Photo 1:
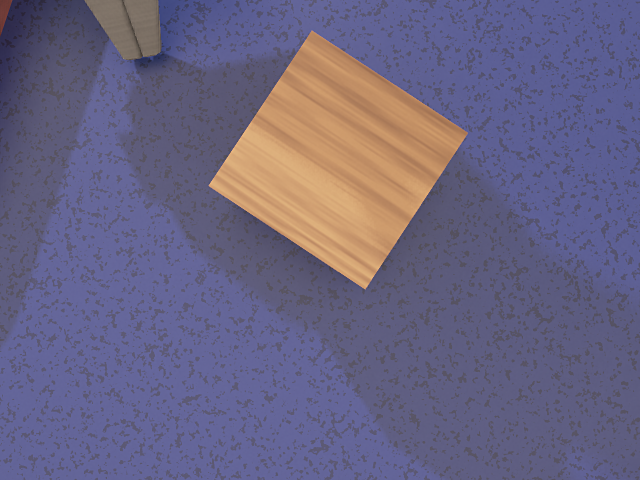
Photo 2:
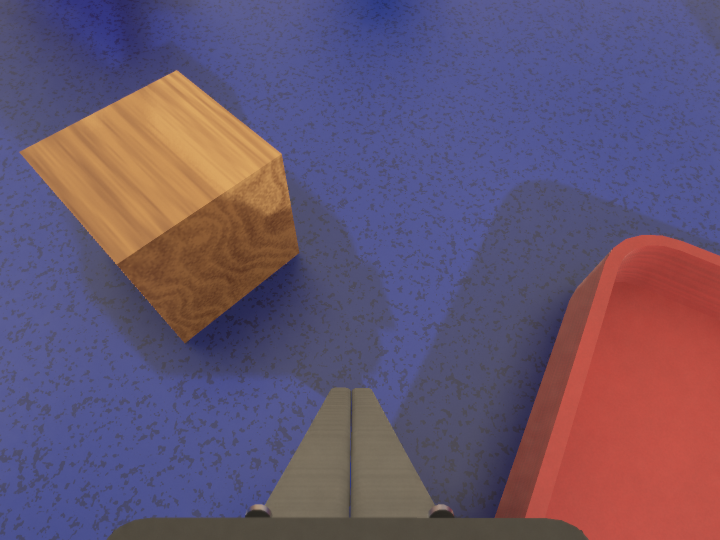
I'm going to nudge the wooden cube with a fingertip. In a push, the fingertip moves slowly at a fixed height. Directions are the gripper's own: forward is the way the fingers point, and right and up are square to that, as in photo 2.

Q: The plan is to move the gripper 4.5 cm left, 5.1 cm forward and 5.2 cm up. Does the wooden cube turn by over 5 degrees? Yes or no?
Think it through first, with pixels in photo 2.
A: The push goes from [351, 397] to [246, 222].
In photo 2, it goes mostly up.
The center of mass is at [180, 210]. Projected to the push's height, it's at [199, 246].
The push's line passes right of the center of mass.
Pushing up, right of the center of mass, turns it counterclockwise.
Answer: Yes

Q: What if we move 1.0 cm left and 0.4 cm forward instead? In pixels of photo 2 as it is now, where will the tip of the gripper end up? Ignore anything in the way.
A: [323, 391]
